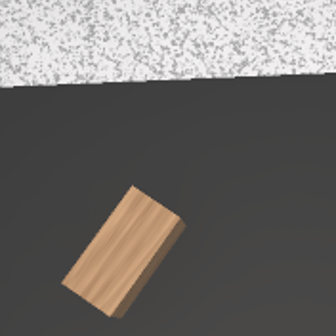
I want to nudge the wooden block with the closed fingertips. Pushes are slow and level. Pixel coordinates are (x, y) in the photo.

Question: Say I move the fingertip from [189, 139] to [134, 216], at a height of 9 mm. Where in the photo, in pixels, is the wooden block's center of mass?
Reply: [126, 253]

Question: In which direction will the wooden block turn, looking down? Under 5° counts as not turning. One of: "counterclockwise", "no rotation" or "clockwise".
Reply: counterclockwise
